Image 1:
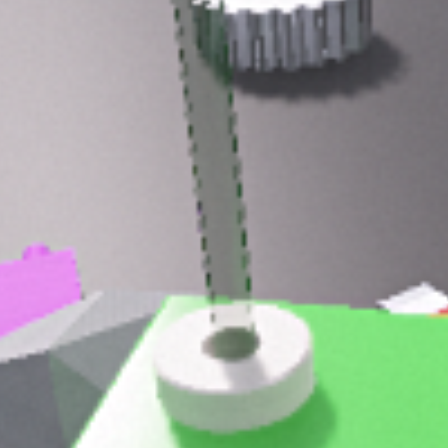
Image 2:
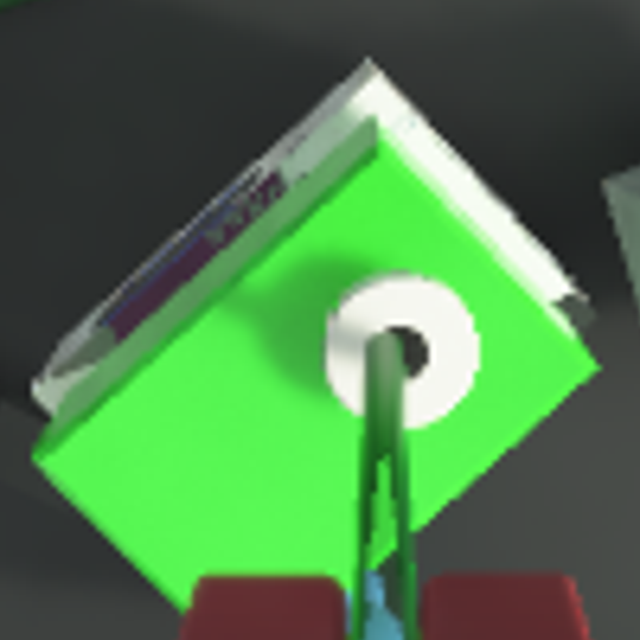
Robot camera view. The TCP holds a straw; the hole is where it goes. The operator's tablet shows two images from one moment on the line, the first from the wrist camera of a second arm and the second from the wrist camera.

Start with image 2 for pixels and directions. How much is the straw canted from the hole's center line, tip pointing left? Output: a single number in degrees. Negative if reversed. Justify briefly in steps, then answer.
Tip at (384, 350)
50 mm back along its center line: (384, 469)
If it were straight, that would be at (403, 469)
The difference has a component of 19.5 px left
At about 11.92 px/mm, that's 19.5 / 11.92 = 1.6 mm
Its tail end leans asin(1.6 / 50) = 2° that way, so its tip points right
=> -2
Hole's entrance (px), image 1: (230, 343)
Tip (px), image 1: (236, 351)
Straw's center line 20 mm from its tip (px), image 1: (217, 179)
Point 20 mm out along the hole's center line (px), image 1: (208, 172)
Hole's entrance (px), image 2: (400, 354)
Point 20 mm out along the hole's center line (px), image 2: (408, 395)
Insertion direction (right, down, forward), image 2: [-0.03, 0.00, 1.00]
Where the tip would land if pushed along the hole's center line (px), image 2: (383, 350)
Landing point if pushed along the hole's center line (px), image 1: (236, 352)
